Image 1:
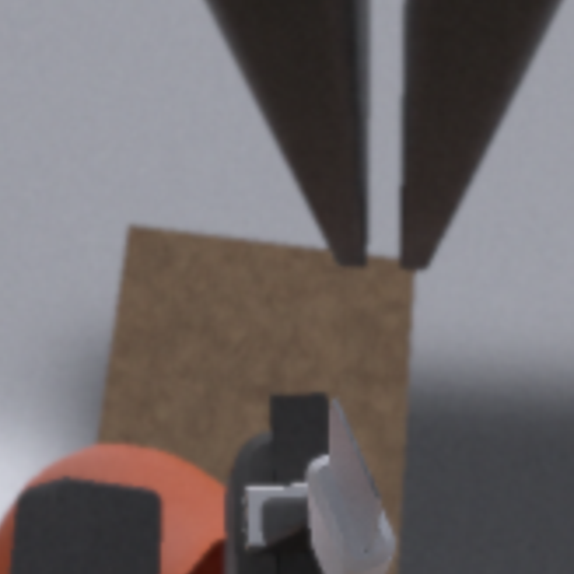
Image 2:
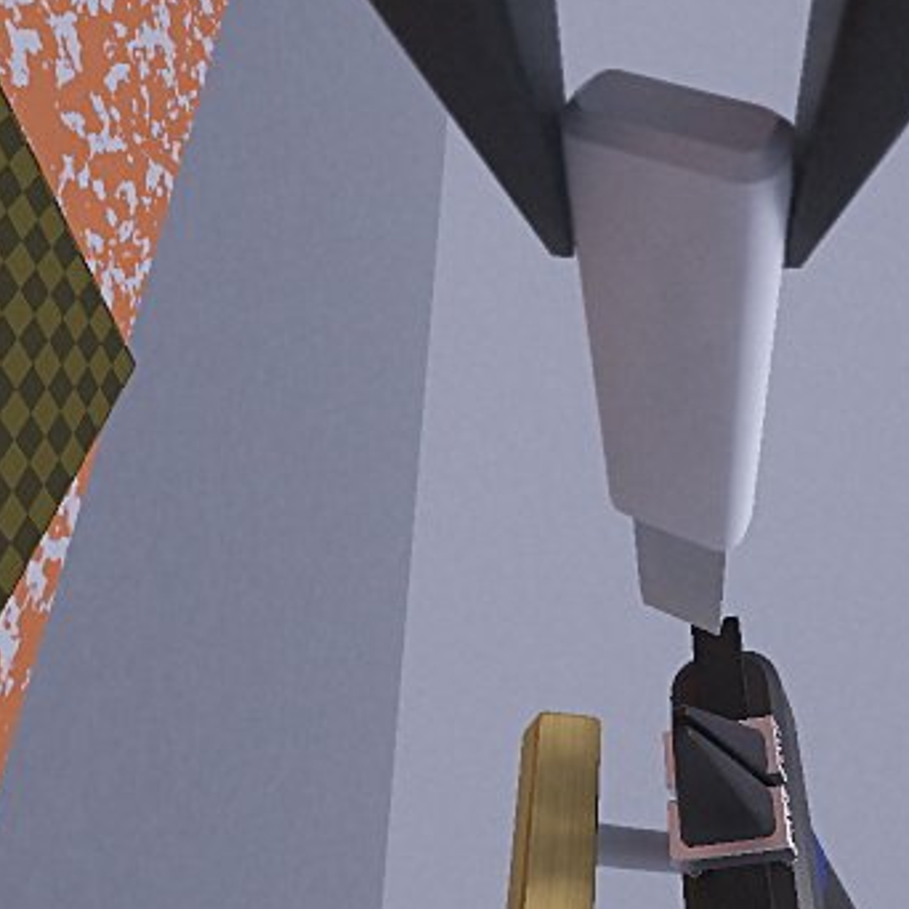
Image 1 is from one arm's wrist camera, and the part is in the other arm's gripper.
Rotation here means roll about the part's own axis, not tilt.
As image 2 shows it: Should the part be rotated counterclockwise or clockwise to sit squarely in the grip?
counterclockwise
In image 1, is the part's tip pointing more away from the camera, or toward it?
toward
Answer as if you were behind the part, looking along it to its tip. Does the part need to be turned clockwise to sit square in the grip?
no
